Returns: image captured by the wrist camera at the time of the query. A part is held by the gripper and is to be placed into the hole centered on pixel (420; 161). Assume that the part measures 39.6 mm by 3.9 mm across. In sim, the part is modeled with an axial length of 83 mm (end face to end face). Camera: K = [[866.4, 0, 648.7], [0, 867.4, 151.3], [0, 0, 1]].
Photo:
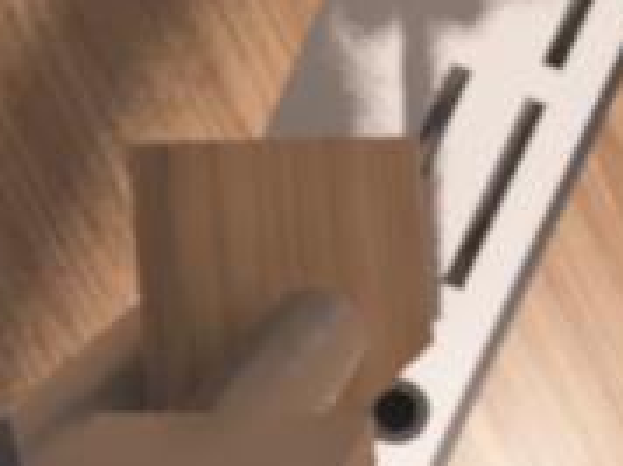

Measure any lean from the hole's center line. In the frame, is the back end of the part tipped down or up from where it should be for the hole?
up
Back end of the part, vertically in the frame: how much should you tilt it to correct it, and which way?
2°, down
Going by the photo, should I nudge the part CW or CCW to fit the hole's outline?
Nudge it 29° CW.
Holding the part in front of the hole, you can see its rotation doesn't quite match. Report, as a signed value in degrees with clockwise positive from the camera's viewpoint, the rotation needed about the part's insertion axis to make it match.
+29 degrees
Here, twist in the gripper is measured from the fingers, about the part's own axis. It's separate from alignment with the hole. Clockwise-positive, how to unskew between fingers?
+4°
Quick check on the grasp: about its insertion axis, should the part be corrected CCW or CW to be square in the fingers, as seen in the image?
CW
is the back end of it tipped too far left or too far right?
left
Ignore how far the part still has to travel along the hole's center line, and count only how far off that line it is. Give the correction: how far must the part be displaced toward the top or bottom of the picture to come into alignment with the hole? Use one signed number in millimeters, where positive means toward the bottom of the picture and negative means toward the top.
-14.7 mm
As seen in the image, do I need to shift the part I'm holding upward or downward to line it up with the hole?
upward
